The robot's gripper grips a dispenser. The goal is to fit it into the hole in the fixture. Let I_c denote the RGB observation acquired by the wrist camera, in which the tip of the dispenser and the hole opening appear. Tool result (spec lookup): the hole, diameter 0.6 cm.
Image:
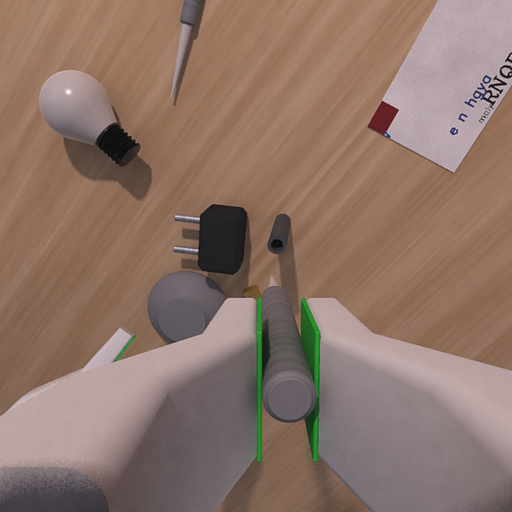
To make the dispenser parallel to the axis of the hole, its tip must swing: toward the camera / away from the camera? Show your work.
Tip at (271, 277)
50 mm back along its center line: (276, 309)
If it were straight, that would be at (257, 340)
The difference has a component of 33.2 px toward the camera
At about 3.23 px/mm, that's 33.2 / 3.23 = 10.3 mm
Its tail end leans asin(10.3 / 50) = 12° that way, so its tip points away from the camera
=> Toward
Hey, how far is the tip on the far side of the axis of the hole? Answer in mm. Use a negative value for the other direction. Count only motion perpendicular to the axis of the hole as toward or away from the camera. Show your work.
Tip at (271, 277), hole at (276, 245)
Gap along the axis ≈ 42.8 mm
Pushed straight in, it lands at (279, 245)
Its miss has a component of 0.3 px away from the camera
Scale that way ≈ 1.98 px/mm
Offset = 0.3 / 1.98 = 0.2 mm
=> 0.2
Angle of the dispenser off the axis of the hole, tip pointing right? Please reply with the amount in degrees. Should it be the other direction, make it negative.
-4
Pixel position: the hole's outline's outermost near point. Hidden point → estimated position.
(278, 239)
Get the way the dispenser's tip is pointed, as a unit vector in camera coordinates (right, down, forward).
[0.00, -0.12, 0.99]
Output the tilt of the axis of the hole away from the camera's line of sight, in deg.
17 degrees
